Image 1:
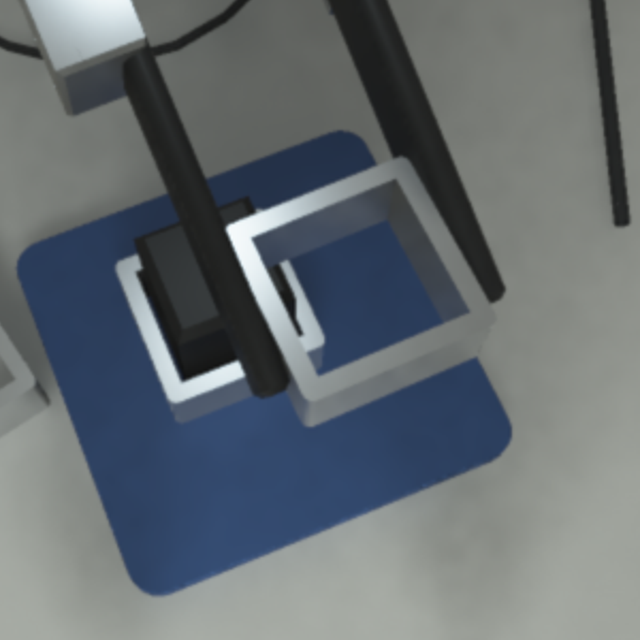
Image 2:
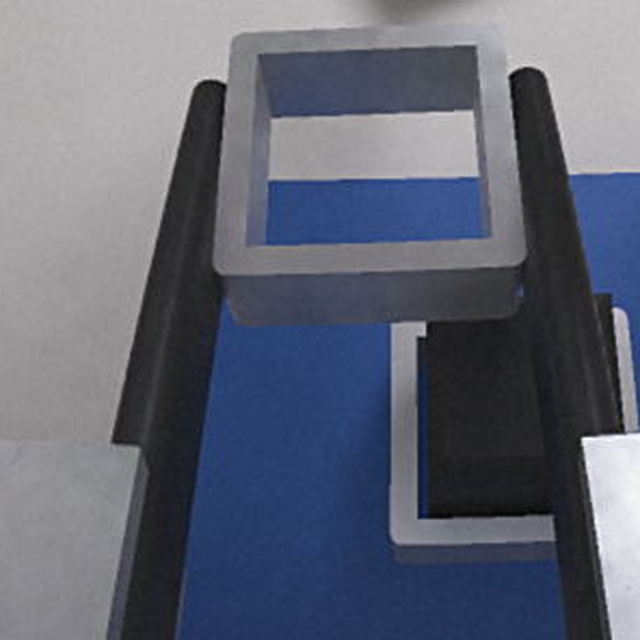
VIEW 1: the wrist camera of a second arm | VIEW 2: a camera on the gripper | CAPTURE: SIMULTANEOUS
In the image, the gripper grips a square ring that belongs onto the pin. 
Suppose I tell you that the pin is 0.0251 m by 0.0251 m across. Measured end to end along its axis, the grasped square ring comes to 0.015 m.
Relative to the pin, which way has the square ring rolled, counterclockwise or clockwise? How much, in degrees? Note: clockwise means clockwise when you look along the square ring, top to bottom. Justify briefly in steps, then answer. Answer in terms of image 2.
Across its bottom, its midline runs from (240, 205) to (508, 196)
Matched to the pin, that would run from (240, 203) to (508, 198)
So it's rolled about 1° counterclockwise
Answer: Counterclockwise, 1°
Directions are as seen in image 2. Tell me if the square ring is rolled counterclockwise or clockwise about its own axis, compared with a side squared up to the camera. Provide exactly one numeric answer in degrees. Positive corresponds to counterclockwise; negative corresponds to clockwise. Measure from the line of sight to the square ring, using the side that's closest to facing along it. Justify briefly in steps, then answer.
Across its bottom, its midline runs from (240, 205) to (508, 196)
Square to the camera, that would run from (239, 213) to (506, 188)
So it's rolled about 4° clockwise
Answer: -4
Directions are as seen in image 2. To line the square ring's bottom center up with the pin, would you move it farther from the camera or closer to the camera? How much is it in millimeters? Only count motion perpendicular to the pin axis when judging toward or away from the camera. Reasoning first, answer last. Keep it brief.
Image 2: bottom at (373, 201), pin at (525, 377)
Image 1: bottom at (352, 309), pin at (213, 264)
Let g be the gap along the axis, d the offset away from image 2's camera, and s the offset to the right in image 2
s ≈ -20.2 mm
In image 2 it looks 18.5 mm out along the axis: 0.37 g + 0.91 d + 0.18 s = 18.5
In image 1 it looks -11.4 mm out along the axis: 0.45 g - 0.87 d - 0.19 s = -11.4
Solving: g = 7.4 mm, d = 21.3 mm
Answer: Closer, 21.3 mm
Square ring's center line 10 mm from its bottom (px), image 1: (356, 285)
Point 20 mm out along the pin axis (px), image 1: (206, 213)
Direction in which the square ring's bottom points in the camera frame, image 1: [0.03, 0.30, 0.95]
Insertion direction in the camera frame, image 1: [0.03, 0.30, 0.95]
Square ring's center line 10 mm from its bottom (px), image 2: (369, 160)
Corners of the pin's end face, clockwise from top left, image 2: (441, 305), (600, 300), (613, 451), (443, 458)
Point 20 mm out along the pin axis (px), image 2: (538, 313)
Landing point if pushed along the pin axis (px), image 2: (376, 229)
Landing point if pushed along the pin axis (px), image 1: (349, 325)
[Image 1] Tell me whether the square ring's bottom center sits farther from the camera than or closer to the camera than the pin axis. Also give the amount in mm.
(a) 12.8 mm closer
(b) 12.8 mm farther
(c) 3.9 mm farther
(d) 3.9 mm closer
a
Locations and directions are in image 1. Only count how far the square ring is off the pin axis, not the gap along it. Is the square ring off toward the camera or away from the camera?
toward the camera
